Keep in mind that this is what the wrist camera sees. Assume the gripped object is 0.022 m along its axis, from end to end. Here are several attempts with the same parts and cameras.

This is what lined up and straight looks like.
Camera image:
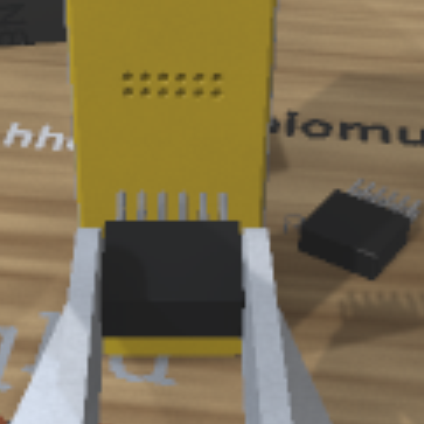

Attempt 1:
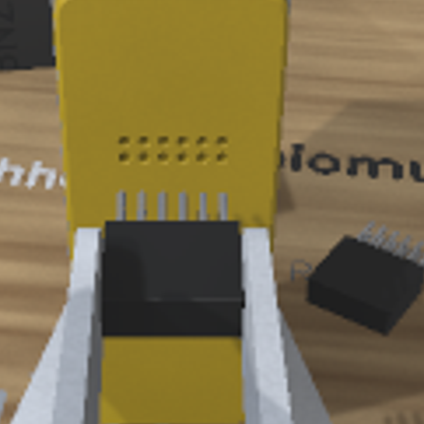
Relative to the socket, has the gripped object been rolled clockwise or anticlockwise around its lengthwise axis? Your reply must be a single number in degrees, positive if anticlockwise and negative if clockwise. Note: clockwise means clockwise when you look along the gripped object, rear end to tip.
0
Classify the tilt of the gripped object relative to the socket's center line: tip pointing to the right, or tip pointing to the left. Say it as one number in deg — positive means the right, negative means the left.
0
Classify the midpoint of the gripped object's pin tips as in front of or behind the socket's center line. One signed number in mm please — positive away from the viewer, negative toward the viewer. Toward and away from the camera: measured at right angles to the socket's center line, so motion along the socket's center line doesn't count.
+1.5
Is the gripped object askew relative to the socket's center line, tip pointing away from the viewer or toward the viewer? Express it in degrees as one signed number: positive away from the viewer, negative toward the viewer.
+1
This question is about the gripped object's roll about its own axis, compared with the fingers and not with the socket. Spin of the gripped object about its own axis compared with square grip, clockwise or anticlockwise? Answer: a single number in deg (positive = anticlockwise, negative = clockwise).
0
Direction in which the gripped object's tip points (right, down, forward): [-0.03, -0.67, 0.74]
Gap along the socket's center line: 9.3 mm

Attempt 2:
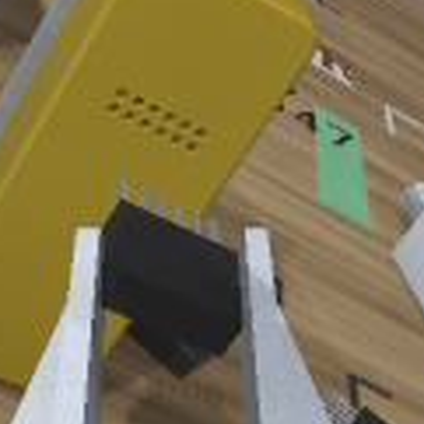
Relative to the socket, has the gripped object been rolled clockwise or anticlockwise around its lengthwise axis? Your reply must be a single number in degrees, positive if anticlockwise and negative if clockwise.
0
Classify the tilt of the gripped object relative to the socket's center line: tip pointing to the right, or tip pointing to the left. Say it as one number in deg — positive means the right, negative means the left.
0
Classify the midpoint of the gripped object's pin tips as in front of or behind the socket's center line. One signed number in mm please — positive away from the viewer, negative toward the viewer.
0.0
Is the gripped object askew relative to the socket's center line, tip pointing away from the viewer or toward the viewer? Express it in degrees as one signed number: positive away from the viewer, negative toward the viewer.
0
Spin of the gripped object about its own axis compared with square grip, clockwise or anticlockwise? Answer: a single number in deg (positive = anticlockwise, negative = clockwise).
-30
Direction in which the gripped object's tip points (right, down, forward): [-0.08, -0.61, 0.79]
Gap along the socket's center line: 23.5 mm

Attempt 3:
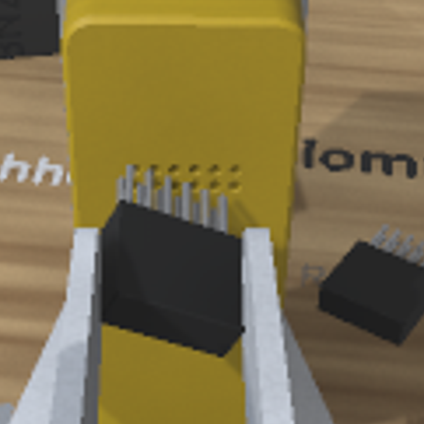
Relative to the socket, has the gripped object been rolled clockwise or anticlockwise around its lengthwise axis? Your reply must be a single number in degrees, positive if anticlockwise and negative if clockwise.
-25
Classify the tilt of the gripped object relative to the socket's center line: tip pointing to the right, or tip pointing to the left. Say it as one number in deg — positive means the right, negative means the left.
0
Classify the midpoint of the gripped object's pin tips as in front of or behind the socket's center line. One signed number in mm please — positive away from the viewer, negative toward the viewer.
-0.3
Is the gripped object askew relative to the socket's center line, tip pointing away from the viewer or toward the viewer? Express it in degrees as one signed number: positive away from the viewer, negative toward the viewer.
-6
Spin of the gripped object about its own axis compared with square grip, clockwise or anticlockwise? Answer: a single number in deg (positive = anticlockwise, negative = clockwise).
-25
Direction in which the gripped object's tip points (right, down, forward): [-0.02, -0.78, 0.62]
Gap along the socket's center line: 2.4 mm
